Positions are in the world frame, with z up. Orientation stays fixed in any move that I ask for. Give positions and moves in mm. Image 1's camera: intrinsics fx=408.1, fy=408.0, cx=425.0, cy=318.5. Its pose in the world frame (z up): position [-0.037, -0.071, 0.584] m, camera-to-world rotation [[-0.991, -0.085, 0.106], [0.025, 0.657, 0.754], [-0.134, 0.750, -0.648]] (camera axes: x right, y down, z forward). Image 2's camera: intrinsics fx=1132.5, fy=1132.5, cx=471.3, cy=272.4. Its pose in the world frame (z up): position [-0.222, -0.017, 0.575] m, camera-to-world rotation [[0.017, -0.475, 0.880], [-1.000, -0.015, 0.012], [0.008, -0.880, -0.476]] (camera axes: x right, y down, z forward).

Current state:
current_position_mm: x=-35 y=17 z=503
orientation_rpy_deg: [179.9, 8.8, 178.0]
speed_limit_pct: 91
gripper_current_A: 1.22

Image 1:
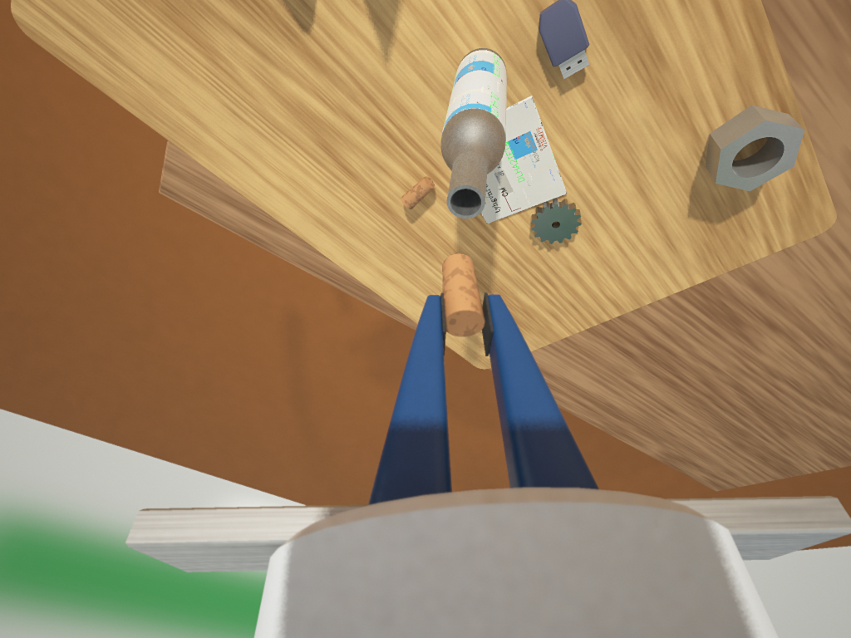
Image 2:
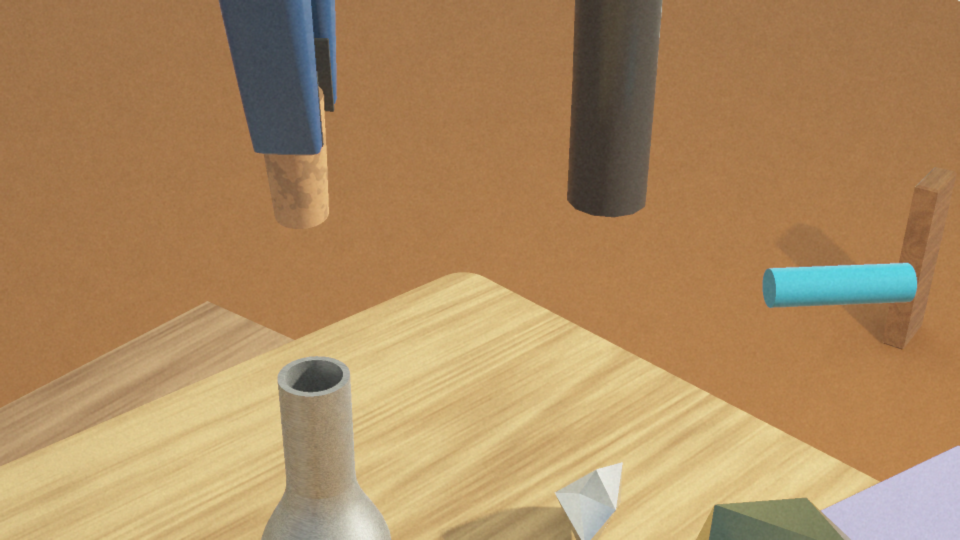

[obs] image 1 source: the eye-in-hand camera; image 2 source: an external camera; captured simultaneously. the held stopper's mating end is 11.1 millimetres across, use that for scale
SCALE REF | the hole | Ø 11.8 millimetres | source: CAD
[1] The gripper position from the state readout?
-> x=-35 y=17 z=503
